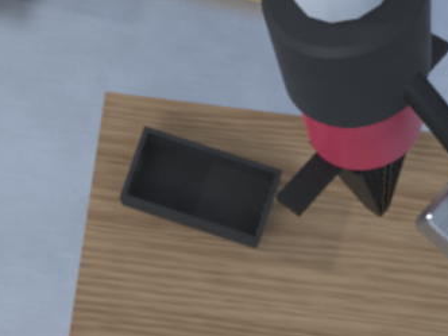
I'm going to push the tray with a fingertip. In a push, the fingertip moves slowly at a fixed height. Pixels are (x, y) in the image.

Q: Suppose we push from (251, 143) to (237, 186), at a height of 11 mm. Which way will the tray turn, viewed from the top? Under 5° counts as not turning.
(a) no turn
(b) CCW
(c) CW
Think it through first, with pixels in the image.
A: In the image, it goes mostly down.
The center of mass is at (200, 189).
The push's line passes right of the center of mass.
Pushing down, right of the center of mass, turns it clockwise.
Answer: c
